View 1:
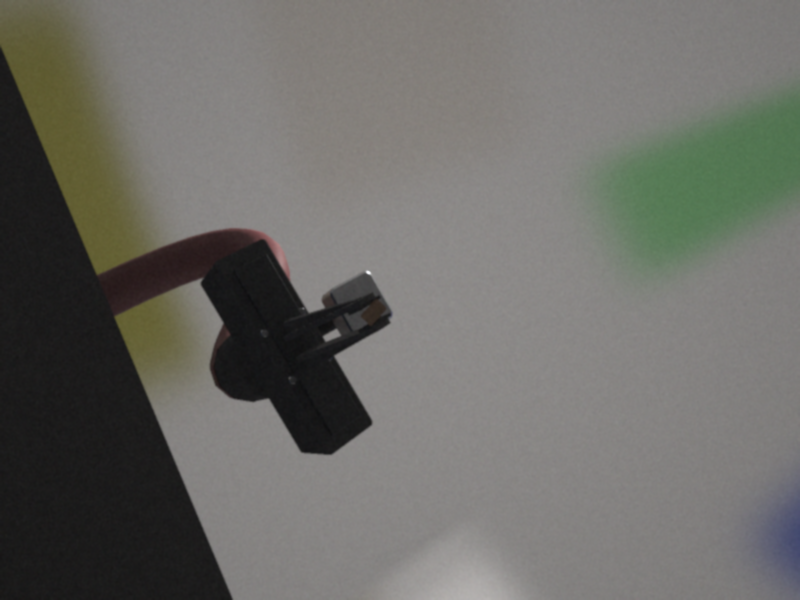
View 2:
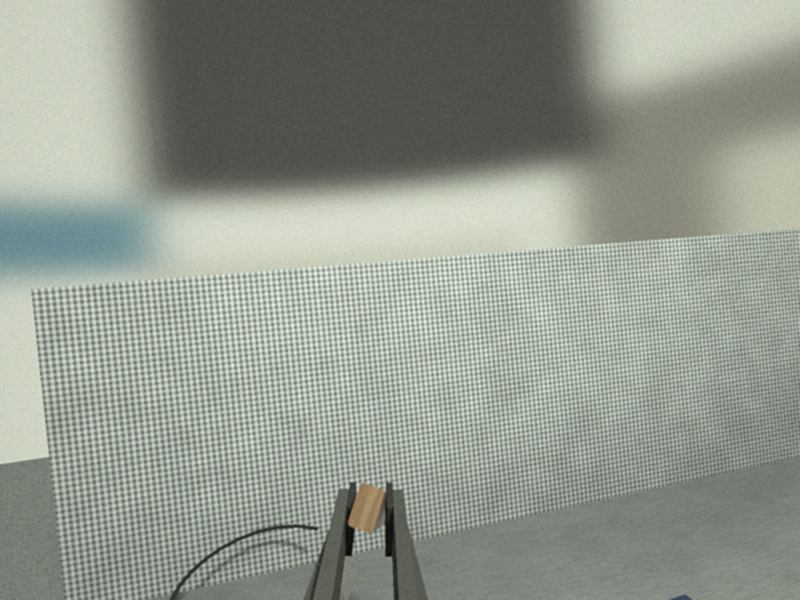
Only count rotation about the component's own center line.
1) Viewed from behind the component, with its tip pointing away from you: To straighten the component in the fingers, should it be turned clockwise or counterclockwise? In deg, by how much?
counterclockwise, 17°
